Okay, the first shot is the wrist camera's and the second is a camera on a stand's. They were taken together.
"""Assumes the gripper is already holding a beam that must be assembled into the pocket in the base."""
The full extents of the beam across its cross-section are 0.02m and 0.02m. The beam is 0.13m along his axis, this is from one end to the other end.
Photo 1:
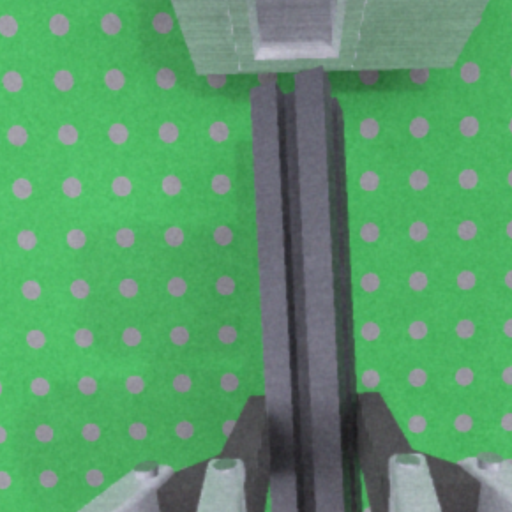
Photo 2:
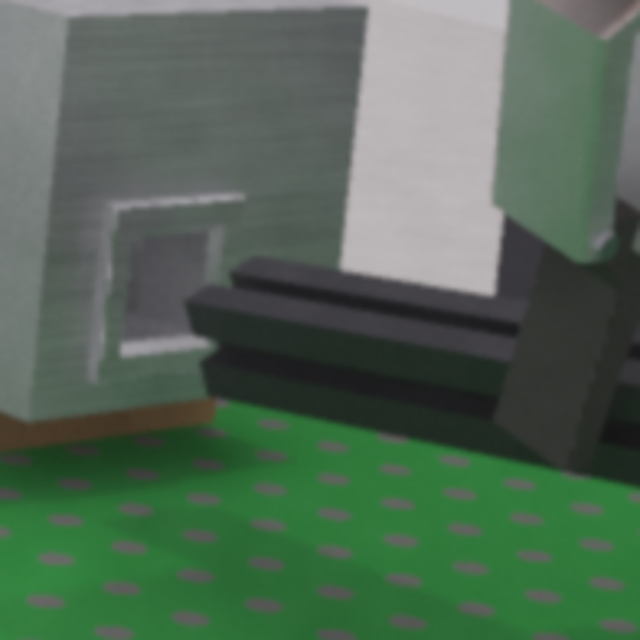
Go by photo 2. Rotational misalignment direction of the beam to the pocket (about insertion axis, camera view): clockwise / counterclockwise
counterclockwise
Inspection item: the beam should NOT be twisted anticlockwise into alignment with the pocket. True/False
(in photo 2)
True
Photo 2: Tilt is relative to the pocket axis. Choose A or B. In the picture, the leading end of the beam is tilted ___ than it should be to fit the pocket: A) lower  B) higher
A
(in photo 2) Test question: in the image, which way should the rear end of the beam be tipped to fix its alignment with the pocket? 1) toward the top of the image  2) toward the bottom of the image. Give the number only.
2
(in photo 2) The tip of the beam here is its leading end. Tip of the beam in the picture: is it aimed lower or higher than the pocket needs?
lower
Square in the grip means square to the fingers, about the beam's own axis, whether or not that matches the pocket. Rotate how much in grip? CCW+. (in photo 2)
-19°
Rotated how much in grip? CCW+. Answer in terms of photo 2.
+19°
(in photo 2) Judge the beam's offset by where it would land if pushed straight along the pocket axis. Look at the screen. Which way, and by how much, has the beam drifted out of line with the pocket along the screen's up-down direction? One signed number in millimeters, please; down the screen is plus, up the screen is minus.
+2.9 mm
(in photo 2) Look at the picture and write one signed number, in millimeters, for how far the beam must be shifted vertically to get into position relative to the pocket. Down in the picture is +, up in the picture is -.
-2.9 mm
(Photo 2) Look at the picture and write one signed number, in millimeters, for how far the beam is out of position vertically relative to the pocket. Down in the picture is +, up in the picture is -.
+2.9 mm
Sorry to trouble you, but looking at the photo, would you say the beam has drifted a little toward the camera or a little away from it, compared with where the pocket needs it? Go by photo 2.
away
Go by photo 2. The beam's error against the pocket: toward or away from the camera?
Away
